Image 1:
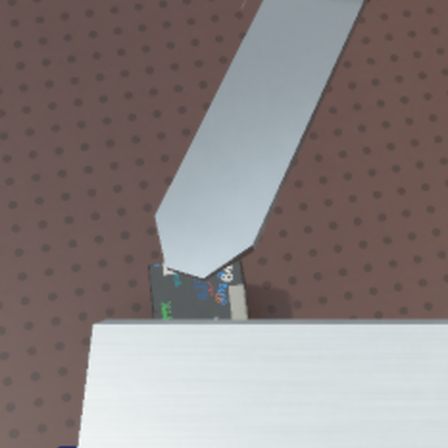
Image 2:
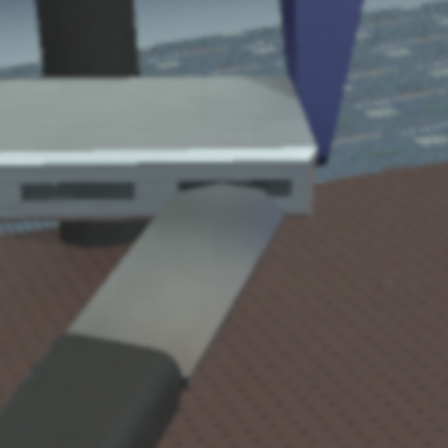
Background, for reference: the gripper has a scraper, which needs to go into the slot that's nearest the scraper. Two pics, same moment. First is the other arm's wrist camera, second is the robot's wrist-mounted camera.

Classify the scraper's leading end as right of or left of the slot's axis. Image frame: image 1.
Left
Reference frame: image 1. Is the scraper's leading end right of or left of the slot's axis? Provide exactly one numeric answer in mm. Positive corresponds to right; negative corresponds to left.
-0.9
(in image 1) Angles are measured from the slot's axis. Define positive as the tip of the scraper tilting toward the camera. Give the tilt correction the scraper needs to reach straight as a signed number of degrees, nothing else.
5
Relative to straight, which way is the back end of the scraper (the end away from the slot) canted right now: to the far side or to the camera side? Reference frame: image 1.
Camera side
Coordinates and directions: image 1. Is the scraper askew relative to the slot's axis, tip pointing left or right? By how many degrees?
Left, 19°
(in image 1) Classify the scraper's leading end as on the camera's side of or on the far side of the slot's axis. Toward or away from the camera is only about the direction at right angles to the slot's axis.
Camera's side
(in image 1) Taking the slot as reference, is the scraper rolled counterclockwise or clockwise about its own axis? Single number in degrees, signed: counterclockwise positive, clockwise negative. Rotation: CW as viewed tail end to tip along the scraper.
-3
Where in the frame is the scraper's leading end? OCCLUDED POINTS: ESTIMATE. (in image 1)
[185, 274]
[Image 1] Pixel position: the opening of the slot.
[185, 332]
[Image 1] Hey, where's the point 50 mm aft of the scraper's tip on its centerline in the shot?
[297, 39]
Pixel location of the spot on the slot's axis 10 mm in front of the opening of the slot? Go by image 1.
[190, 278]
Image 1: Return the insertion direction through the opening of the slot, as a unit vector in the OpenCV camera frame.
[0.00, 0.94, -0.35]
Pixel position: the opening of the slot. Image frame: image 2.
[234, 189]
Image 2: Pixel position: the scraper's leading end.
[241, 189]
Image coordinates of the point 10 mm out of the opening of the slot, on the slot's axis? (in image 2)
[240, 213]
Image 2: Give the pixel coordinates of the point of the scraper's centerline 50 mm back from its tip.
[149, 325]
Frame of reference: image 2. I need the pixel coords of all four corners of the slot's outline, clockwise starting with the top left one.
[177, 181], [293, 179], [292, 197], [176, 199]
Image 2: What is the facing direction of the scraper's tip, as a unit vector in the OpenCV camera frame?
[0.35, -0.49, 0.80]
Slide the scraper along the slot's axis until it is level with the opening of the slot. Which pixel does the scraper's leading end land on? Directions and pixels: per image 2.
[236, 169]
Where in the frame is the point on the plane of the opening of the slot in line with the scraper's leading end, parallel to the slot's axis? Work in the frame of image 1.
[180, 323]
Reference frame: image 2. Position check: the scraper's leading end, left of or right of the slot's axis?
Right
